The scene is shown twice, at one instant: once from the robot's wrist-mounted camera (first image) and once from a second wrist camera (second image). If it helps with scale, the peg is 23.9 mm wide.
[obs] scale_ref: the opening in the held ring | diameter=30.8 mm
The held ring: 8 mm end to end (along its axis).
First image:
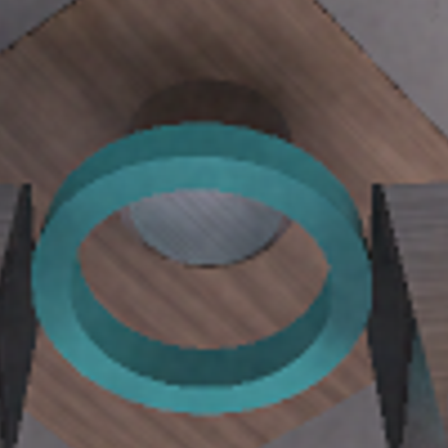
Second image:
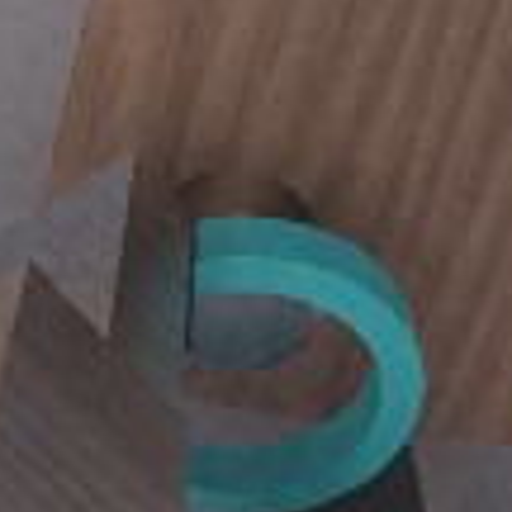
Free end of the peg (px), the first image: [207, 206]
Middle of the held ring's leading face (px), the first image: [203, 256]
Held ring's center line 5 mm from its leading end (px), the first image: [201, 279]
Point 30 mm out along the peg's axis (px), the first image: [205, 348]
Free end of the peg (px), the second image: [231, 308]
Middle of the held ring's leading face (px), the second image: [240, 354]
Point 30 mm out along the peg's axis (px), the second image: [233, 460]
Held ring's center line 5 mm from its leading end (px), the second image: [241, 380]
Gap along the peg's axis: 10.4 mm
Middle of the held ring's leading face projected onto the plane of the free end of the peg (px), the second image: [239, 306]
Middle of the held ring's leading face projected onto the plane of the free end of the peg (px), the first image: [204, 212]
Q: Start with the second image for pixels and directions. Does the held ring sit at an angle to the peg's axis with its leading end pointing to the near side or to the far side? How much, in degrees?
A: Near side, 2°
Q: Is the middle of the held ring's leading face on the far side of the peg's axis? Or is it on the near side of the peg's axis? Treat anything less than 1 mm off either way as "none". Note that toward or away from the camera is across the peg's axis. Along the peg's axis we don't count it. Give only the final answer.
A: none
